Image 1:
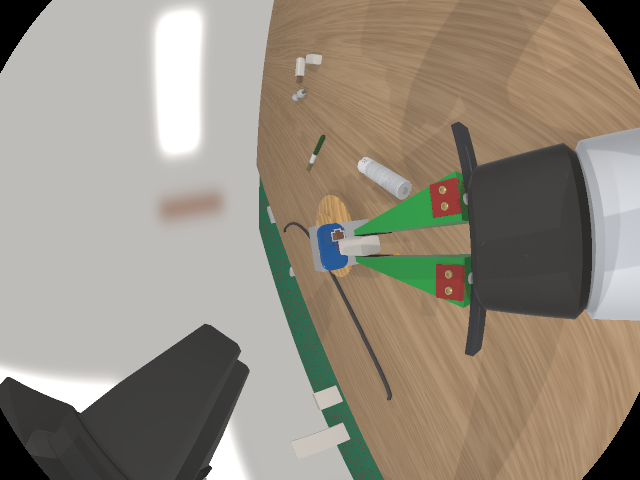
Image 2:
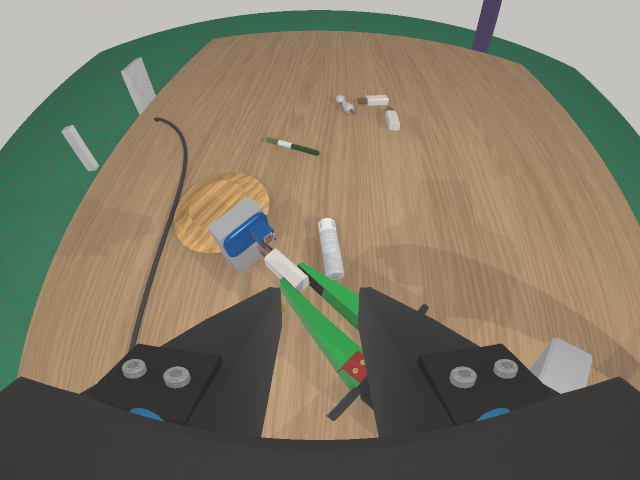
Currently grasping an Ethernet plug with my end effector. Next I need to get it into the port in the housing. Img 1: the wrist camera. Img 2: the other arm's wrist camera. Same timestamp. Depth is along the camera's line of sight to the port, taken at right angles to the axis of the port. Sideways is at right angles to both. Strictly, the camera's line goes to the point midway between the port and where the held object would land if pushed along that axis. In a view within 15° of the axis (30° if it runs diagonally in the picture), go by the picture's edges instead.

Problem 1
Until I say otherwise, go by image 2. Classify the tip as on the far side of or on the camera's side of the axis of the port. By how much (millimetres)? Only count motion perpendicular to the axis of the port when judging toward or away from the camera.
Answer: 2.3 mm to the camera's side
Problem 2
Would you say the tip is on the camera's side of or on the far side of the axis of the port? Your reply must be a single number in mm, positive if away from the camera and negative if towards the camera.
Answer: -2.3
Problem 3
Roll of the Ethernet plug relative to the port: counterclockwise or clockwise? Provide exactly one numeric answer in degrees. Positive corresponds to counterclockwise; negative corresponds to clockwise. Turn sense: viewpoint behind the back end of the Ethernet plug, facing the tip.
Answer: 0
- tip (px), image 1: (340, 246)
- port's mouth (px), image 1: (338, 235)
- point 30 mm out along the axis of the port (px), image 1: (354, 233)
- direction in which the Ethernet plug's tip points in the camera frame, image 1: [-0.33, 0.04, 0.94]
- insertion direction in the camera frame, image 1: [-0.36, 0.05, 0.93]
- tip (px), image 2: (260, 247)
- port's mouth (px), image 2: (268, 239)
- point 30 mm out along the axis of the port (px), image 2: (292, 260)
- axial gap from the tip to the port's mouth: 0.4 mm
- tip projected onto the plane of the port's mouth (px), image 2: (260, 246)
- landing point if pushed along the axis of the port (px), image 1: (340, 246)
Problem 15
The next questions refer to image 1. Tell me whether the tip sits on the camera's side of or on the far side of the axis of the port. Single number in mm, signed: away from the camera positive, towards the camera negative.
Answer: +1.1
